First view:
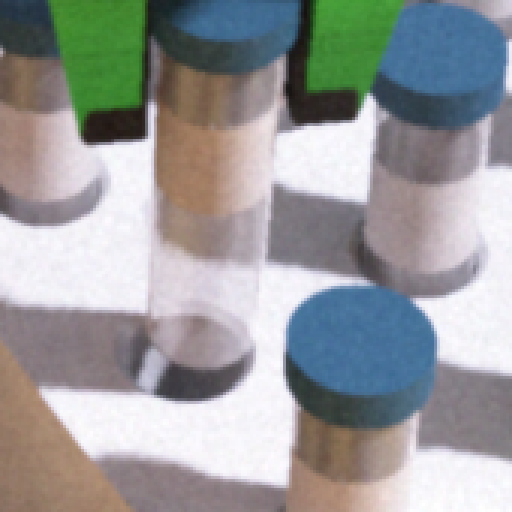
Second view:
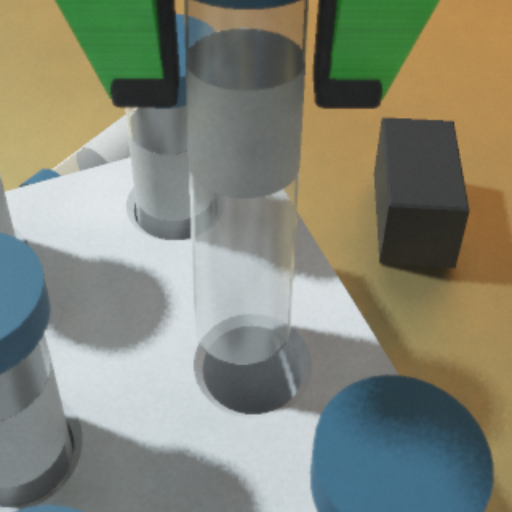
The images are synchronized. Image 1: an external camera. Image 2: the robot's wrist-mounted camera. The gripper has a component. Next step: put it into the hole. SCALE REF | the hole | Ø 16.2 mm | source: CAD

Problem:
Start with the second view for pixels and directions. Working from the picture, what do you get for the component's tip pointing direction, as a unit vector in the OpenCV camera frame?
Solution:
[0.00, 0.84, 0.55]
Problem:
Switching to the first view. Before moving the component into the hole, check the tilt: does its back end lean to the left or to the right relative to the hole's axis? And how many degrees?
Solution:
right, 1°
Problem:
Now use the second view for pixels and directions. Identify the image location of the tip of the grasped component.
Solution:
[242, 329]
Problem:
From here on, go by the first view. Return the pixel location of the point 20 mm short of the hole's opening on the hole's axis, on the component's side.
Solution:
[189, 246]
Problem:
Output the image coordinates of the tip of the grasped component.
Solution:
[201, 327]
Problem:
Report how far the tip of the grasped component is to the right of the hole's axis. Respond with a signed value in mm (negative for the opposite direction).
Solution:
2.0
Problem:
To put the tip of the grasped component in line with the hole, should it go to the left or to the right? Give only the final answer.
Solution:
left
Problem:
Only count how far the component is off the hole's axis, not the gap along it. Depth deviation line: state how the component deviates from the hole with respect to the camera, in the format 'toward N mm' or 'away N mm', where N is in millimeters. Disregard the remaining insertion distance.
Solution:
toward 1.6 mm
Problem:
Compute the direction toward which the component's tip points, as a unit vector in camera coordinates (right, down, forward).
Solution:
[0.05, 0.67, 0.74]
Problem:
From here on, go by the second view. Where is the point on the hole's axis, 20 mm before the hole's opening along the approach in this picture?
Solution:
[254, 285]
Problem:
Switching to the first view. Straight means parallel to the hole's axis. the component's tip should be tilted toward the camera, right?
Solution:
yes
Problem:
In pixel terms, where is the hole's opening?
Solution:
[185, 350]
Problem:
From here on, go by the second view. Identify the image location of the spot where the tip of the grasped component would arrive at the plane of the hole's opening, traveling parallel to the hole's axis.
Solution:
[242, 352]
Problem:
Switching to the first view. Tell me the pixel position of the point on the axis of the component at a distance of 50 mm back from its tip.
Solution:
[218, 81]
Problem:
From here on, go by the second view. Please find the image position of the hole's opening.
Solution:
[252, 363]
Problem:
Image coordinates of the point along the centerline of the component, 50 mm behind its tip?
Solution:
[245, 57]
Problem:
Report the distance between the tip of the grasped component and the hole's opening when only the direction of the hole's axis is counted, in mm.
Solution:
6.3 mm
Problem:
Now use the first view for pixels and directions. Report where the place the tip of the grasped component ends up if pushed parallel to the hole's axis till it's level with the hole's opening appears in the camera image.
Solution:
[200, 360]
